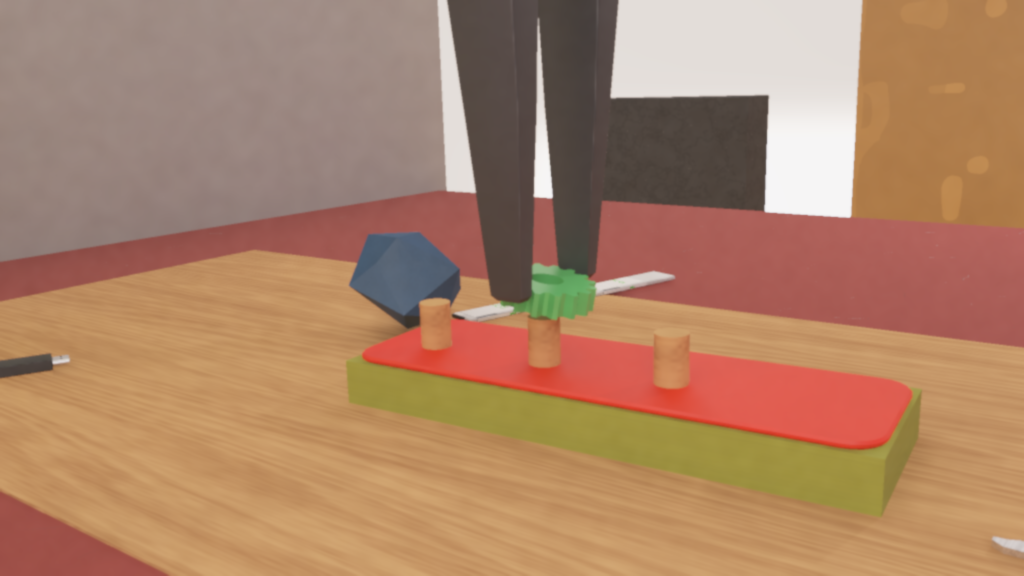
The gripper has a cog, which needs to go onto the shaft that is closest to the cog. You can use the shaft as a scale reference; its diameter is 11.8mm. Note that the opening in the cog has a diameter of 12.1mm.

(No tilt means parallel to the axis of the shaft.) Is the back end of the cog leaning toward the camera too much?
Yes
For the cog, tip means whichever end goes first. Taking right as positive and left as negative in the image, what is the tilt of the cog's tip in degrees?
-9°
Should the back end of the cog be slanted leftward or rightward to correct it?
It should be slanted leftward.
